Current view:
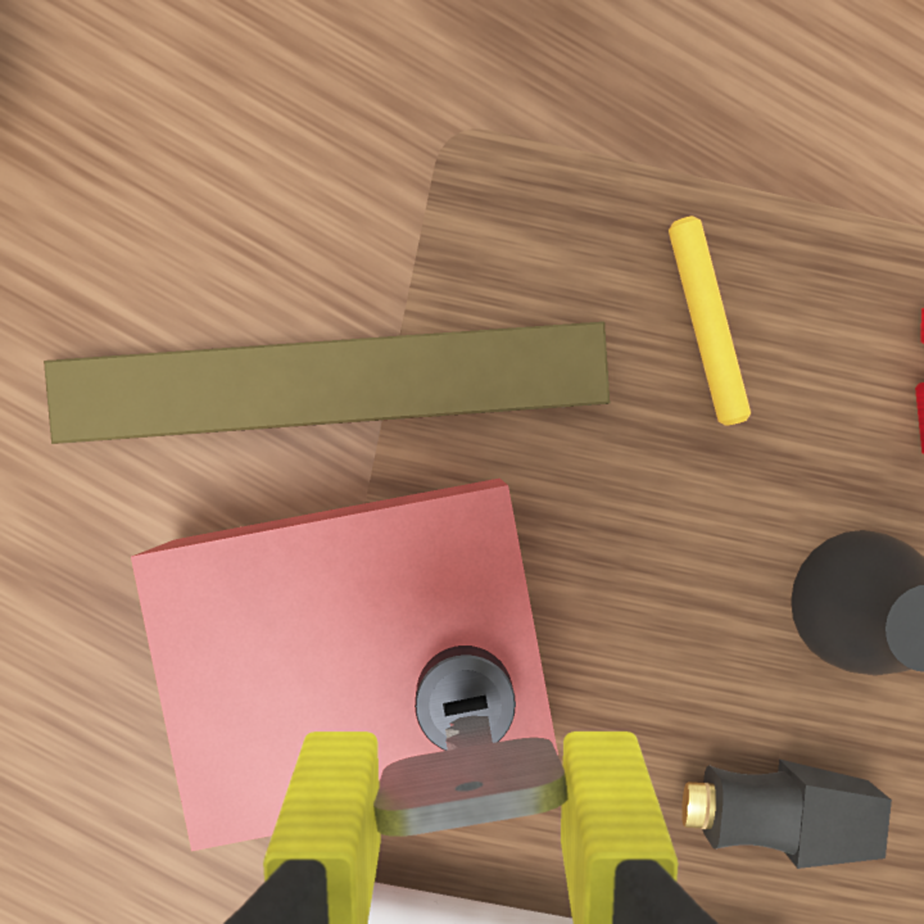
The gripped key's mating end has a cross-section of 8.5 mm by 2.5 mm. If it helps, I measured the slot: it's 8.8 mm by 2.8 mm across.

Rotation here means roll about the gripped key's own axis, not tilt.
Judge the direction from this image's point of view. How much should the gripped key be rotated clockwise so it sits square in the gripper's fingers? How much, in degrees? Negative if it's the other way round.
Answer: 9
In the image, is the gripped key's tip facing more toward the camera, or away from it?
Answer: Away
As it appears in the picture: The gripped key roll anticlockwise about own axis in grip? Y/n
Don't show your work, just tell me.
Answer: Yes
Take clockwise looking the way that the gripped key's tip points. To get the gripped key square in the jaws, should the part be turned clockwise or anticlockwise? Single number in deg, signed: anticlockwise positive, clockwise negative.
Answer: -9
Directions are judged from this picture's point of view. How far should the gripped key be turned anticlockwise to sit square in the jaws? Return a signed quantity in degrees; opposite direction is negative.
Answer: -9
